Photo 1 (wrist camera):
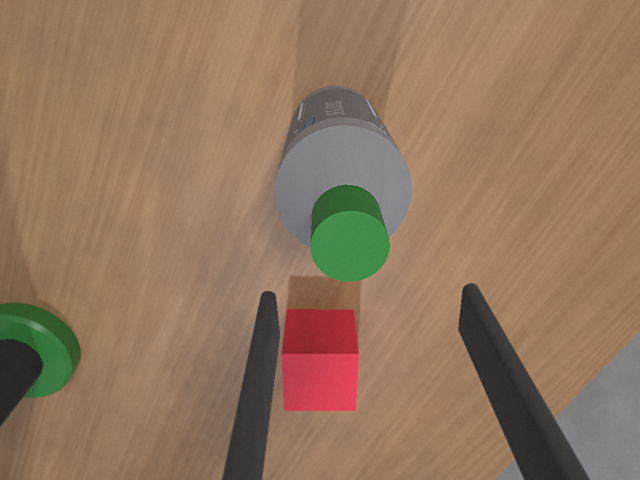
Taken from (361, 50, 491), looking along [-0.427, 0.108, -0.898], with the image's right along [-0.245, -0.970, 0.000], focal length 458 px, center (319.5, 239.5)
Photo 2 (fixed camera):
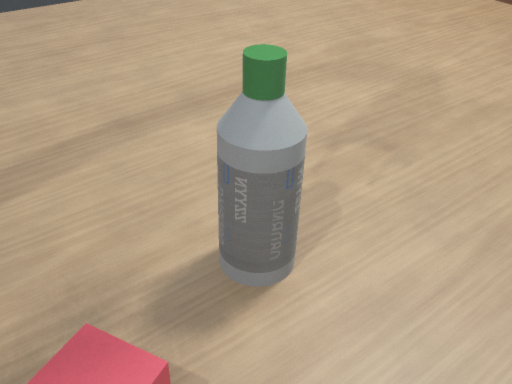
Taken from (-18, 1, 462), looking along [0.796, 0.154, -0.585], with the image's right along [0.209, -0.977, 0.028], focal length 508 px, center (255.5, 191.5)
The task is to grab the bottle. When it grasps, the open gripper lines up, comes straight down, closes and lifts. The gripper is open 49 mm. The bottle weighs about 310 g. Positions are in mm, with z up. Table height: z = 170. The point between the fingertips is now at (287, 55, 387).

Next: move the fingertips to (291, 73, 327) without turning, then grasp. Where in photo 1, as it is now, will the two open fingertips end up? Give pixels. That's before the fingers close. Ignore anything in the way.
(244, 224) and (369, 219)

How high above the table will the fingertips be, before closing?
157 mm

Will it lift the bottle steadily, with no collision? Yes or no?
No
